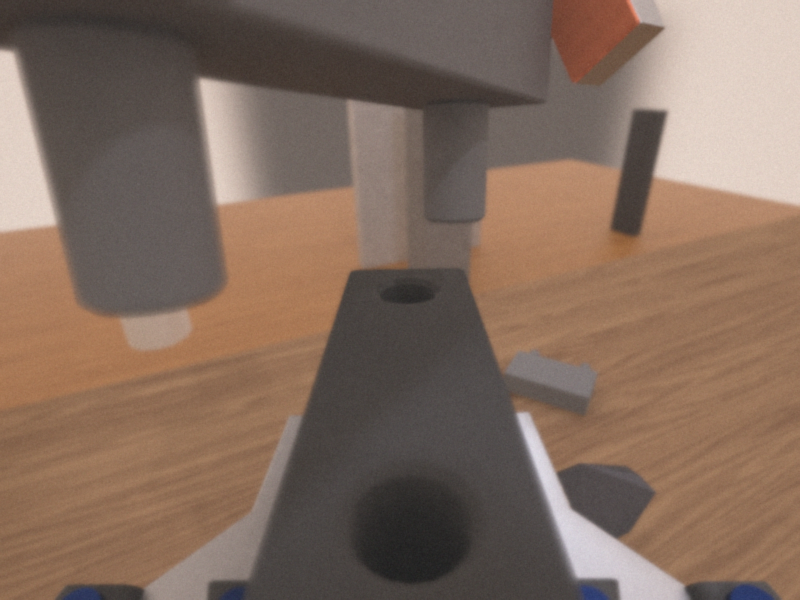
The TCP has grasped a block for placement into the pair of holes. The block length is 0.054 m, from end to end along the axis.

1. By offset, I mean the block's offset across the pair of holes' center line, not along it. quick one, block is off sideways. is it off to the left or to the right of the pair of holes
to the left

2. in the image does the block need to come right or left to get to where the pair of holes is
right

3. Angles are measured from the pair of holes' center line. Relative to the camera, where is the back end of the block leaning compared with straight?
Away from the camera

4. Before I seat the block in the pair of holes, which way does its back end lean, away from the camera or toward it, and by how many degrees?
Away from the camera, by 6.1 degrees.
